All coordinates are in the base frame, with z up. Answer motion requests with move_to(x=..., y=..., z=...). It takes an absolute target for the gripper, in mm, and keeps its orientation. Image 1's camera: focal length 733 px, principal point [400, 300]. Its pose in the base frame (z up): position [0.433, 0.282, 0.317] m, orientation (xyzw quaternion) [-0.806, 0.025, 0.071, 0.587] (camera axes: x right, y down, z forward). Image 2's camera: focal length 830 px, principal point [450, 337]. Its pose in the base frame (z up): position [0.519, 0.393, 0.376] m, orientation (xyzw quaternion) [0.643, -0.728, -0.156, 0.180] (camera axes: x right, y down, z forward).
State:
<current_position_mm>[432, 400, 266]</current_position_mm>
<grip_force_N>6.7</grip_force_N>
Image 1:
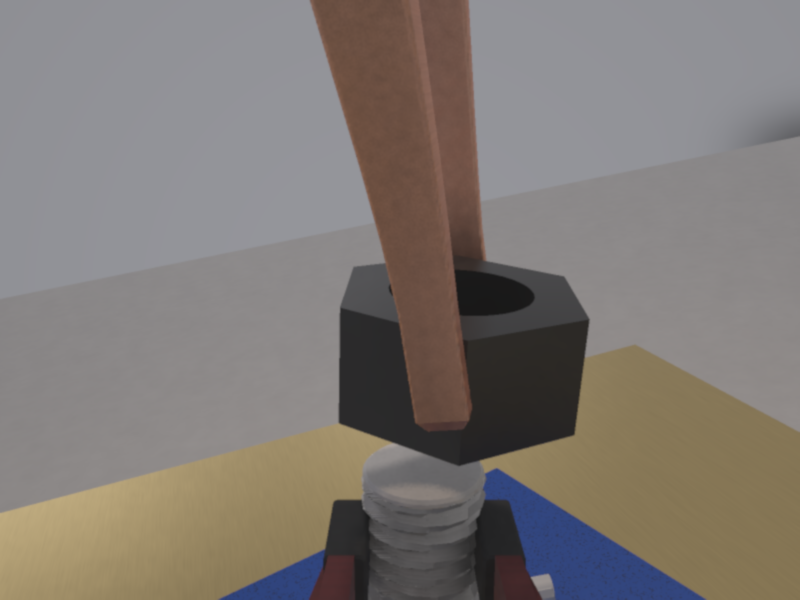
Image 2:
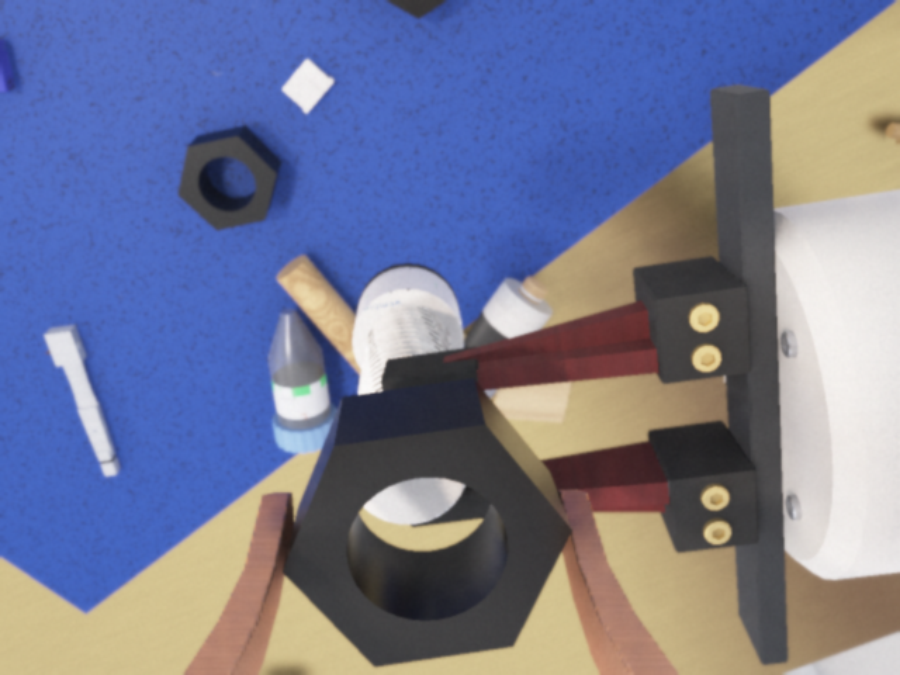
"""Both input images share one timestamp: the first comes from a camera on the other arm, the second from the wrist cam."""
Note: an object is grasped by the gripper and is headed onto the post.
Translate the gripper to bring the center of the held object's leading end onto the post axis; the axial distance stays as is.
move_to(x=427, y=404, z=267)
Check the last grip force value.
6.7 N
